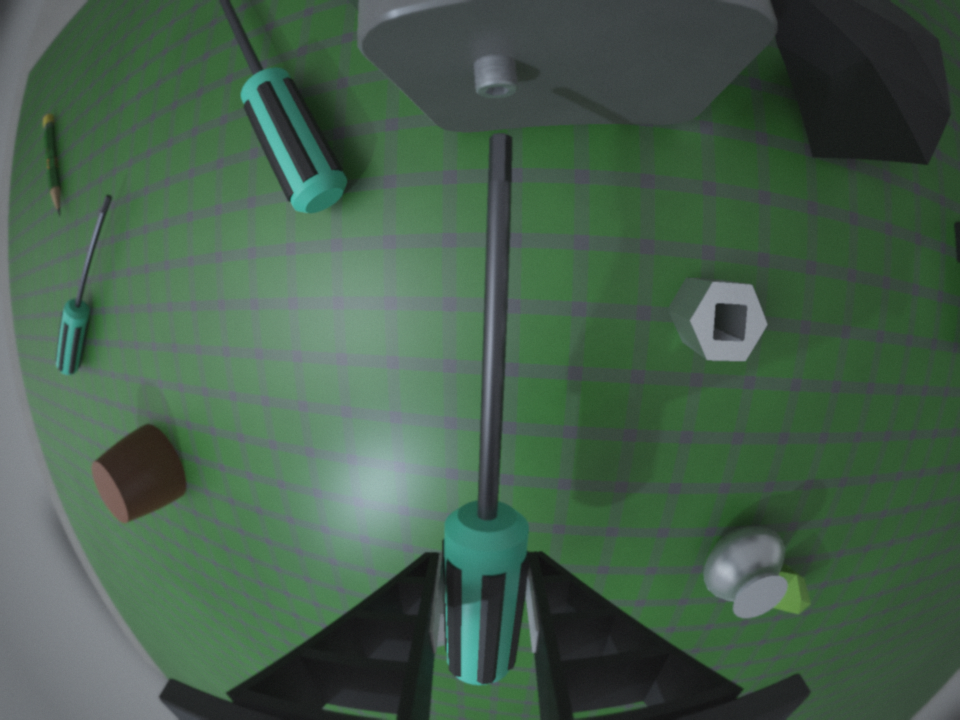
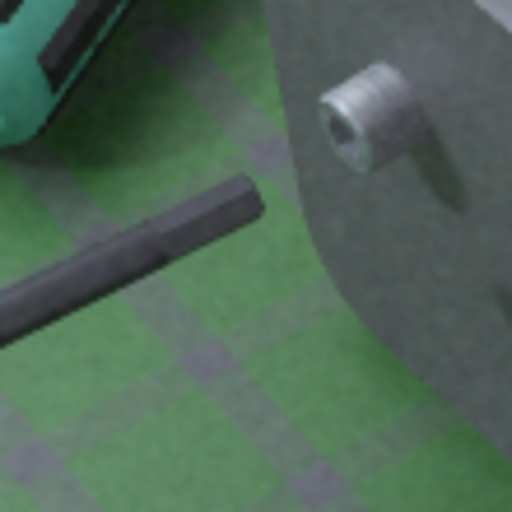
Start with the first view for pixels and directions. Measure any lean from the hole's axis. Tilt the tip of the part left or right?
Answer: Left
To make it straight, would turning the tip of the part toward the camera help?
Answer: Yes
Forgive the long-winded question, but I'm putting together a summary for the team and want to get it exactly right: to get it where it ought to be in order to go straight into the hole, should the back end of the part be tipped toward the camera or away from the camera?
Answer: Away
